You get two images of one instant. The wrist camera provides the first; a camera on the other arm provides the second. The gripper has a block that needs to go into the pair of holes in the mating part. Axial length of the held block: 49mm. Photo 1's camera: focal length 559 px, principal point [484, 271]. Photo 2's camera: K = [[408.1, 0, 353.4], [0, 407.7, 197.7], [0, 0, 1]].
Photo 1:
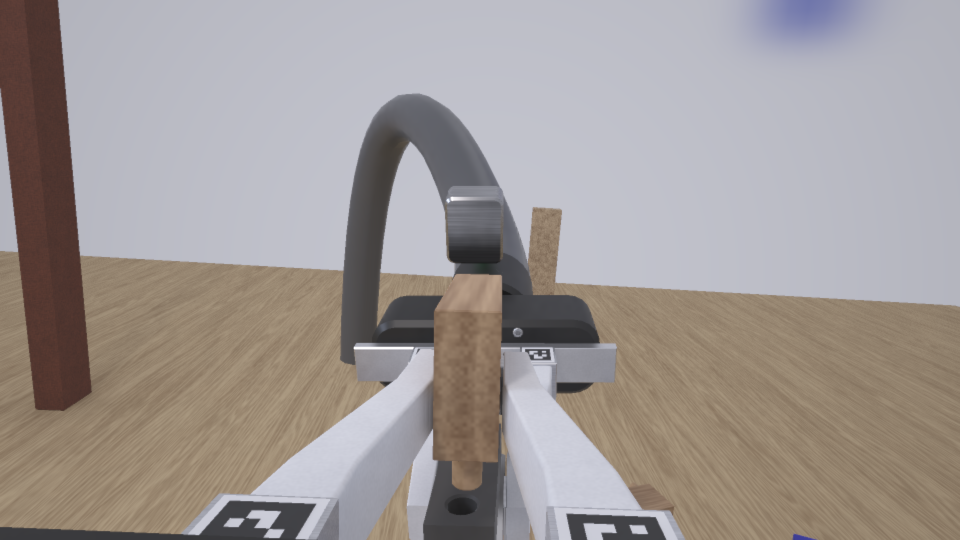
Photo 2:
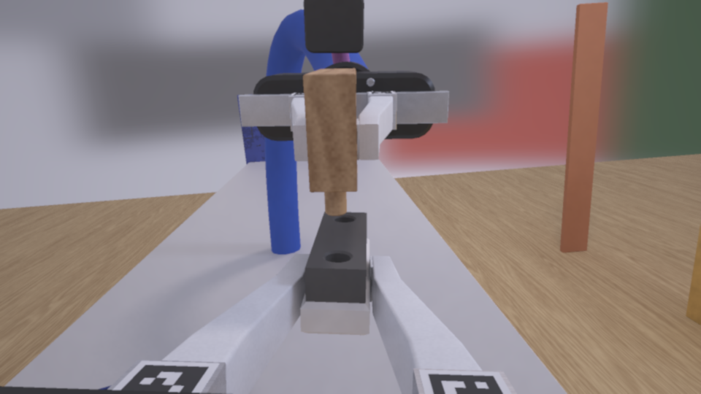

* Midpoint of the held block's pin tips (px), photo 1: [471, 449]
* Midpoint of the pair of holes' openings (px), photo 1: [468, 466]
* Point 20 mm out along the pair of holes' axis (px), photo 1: [467, 408]
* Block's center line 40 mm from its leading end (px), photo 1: [473, 318]
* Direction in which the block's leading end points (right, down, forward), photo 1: [-0.02, 0.99, 0.14]
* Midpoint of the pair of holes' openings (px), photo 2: [341, 235]
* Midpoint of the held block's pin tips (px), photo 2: [338, 194]
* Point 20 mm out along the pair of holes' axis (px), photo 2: [342, 185]
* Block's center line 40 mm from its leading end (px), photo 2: [335, 94]
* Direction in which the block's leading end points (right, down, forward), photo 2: [0.02, 0.94, 0.33]
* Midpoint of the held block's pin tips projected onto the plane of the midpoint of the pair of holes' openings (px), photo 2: [338, 224]
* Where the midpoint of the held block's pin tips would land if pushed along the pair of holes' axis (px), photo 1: [471, 488]

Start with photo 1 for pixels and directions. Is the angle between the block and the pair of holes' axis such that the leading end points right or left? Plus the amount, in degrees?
Left, 2°

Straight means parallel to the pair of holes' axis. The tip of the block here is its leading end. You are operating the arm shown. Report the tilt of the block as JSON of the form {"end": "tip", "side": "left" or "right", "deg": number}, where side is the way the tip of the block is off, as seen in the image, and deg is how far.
{"end": "tip", "side": "left", "deg": 2}

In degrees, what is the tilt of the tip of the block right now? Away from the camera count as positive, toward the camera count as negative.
-4°

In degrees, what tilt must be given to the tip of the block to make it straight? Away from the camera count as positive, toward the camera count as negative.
+4°

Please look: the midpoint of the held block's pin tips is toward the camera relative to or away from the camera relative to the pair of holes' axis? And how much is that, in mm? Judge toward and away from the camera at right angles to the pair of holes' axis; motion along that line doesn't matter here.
Toward, 12.5 mm

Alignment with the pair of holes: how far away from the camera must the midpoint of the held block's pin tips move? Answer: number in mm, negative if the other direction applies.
12.5

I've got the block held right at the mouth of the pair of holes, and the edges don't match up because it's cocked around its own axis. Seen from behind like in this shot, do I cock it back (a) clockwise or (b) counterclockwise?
a

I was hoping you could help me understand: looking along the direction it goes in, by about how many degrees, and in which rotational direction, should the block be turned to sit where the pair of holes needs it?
2° clockwise

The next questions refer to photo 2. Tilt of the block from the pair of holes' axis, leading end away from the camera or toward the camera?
Away

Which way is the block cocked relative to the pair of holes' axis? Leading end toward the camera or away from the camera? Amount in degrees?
Away, 4°
